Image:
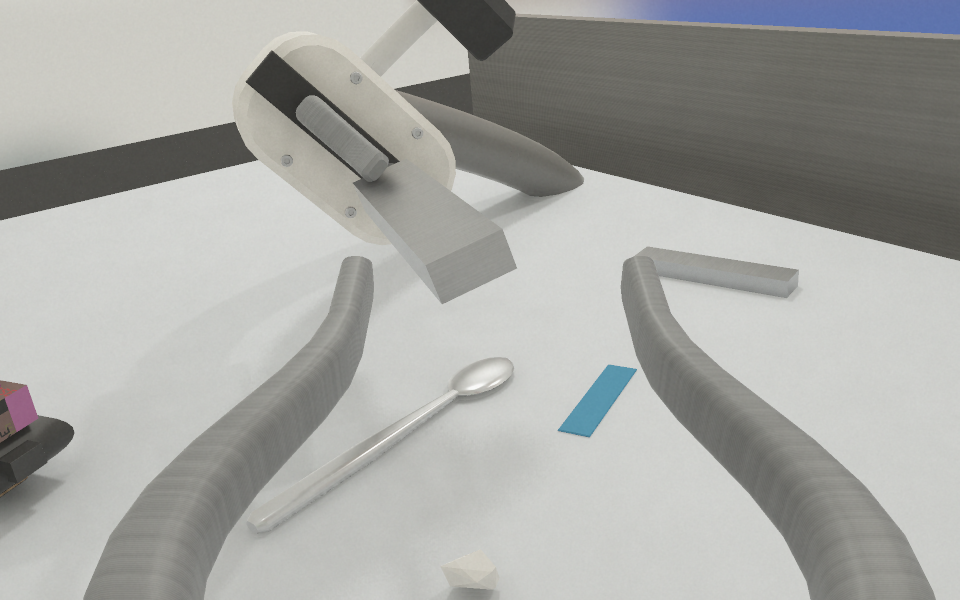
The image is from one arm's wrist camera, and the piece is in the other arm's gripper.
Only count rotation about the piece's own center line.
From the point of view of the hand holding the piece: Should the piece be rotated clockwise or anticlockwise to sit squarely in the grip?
Clockwise
